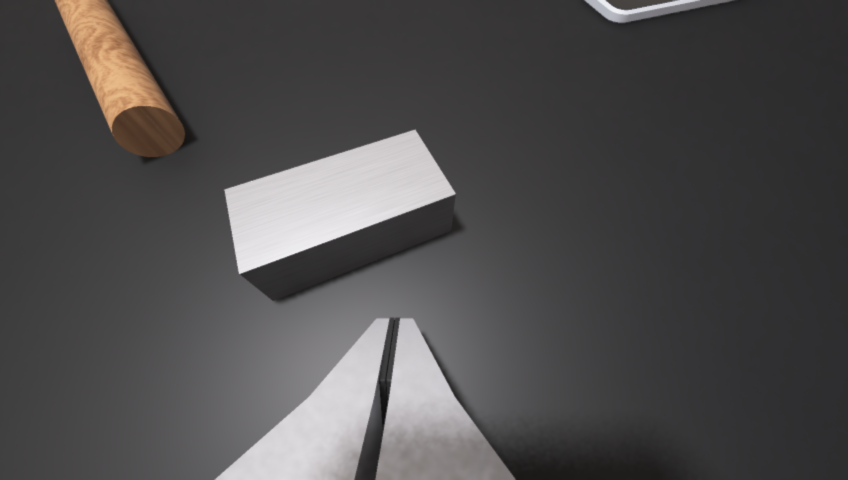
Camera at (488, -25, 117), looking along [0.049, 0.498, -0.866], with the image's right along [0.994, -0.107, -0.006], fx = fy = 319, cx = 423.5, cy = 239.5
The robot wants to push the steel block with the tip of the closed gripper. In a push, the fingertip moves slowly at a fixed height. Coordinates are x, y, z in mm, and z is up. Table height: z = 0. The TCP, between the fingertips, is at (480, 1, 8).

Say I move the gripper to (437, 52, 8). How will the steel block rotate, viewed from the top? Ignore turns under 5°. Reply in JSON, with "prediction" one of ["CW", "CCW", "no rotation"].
{"prediction": "CW"}

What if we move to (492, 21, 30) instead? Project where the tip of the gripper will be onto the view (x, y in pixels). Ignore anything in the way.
(423, 252)

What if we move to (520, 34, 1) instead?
(488, 250)

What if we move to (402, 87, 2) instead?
(219, 176)

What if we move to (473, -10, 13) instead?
(372, 373)

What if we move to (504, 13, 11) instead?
(461, 293)
